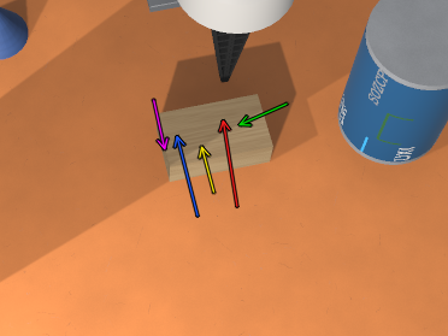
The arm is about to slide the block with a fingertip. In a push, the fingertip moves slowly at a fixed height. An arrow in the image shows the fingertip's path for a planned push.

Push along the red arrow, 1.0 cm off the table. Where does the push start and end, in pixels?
From [237, 206] to [223, 120]

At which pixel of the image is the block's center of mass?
[213, 137]

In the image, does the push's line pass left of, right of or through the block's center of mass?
Right of it

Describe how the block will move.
It slides, and turns counterclockwise by about 25° (seen from above).
